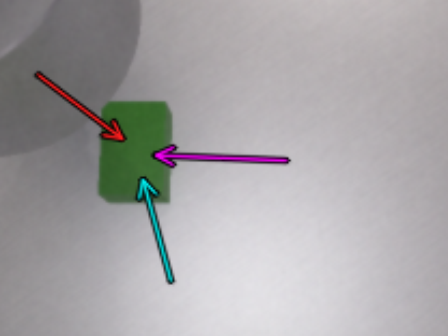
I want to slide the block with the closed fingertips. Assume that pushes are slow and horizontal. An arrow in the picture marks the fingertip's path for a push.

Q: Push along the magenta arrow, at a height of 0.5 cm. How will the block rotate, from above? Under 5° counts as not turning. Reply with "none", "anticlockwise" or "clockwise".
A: none
